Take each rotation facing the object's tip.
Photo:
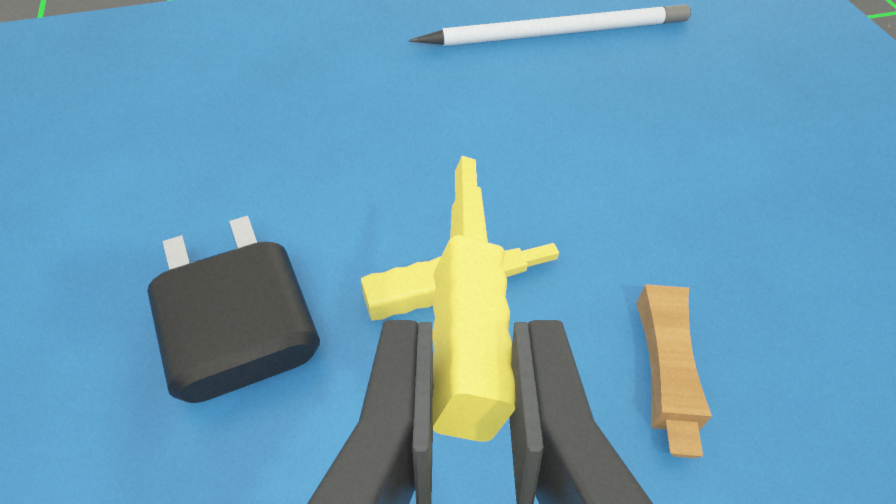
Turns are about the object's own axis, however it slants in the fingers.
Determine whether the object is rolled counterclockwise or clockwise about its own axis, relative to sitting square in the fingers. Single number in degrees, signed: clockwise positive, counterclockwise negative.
-20

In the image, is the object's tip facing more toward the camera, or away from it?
Away

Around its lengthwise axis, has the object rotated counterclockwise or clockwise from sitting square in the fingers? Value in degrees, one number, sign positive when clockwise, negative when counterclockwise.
-20
